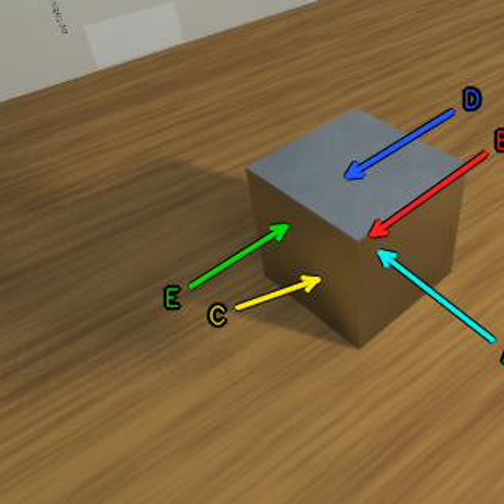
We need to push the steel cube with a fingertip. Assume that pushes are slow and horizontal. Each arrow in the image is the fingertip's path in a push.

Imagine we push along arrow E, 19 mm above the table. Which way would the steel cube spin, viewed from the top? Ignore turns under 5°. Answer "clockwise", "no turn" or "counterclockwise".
clockwise
